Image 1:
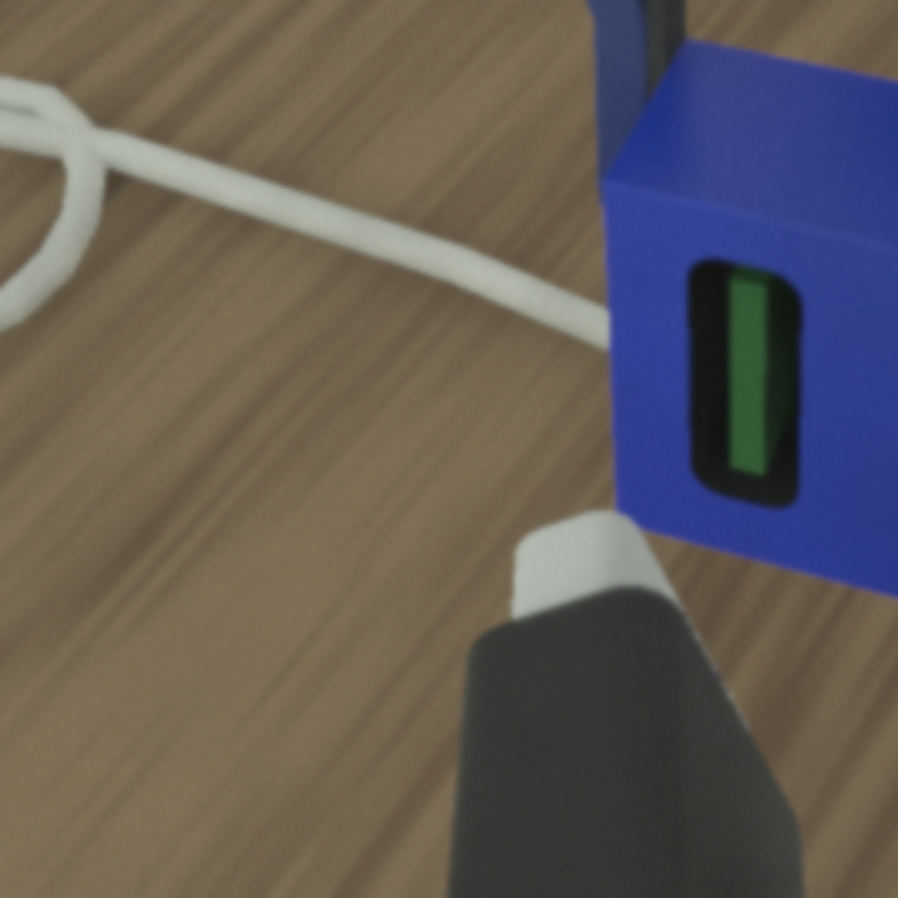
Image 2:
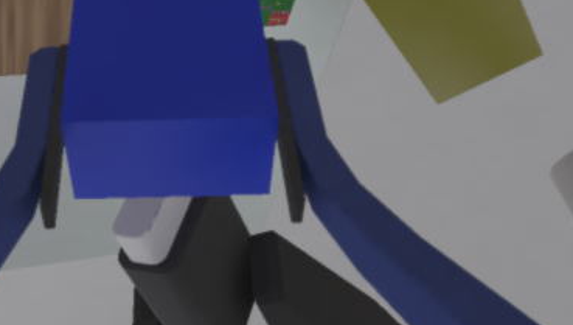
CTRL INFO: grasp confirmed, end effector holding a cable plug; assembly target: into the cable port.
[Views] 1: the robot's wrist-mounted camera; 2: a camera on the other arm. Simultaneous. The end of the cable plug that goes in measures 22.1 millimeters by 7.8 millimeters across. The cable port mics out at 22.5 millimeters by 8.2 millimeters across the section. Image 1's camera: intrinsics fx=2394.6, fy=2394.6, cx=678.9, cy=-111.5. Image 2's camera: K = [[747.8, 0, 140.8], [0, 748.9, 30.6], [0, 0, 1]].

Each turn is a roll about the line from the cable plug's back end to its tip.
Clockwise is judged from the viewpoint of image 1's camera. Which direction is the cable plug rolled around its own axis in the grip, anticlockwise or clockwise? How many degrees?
anticlockwise, 23 deg
